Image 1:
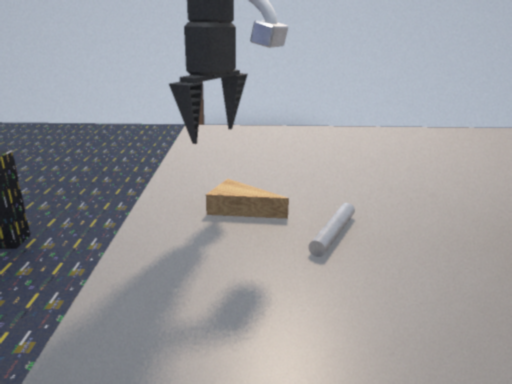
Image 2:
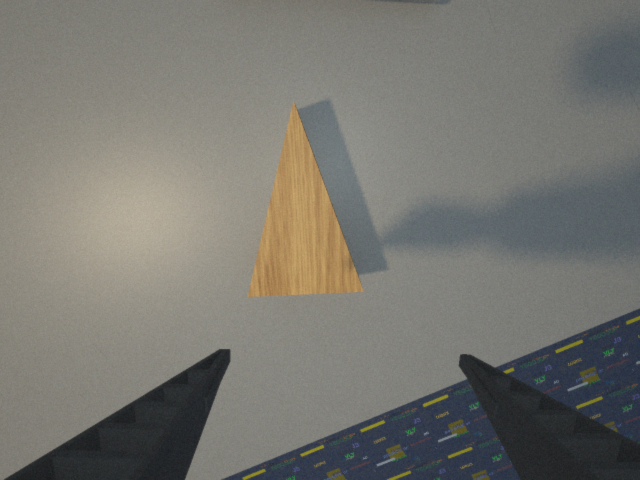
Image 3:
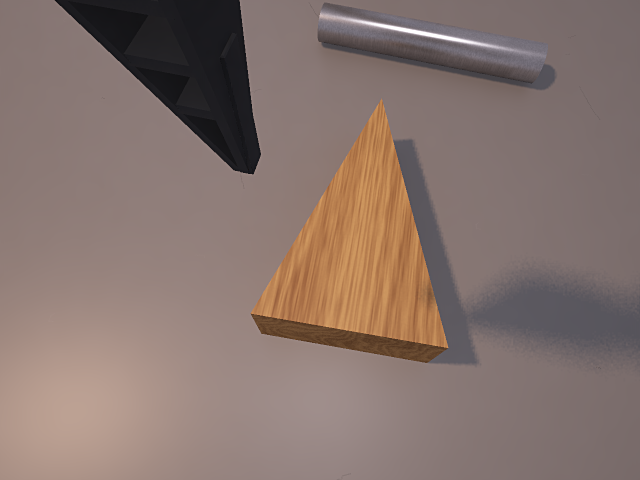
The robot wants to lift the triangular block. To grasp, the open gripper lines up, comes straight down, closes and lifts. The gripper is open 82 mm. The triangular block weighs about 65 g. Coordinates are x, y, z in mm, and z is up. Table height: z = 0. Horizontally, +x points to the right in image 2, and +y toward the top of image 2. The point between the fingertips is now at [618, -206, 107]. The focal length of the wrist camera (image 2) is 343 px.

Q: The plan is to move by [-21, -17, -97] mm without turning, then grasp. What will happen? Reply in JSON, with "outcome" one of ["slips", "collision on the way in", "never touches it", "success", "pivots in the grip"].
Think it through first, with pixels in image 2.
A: Open fingertips: [237, 296] and [364, 299]
Their height above the table: 11 mm
Way in: clear.
Between the pads: nothing. They close 6 mm to the side of it.
Answer: {"outcome": "never touches it"}
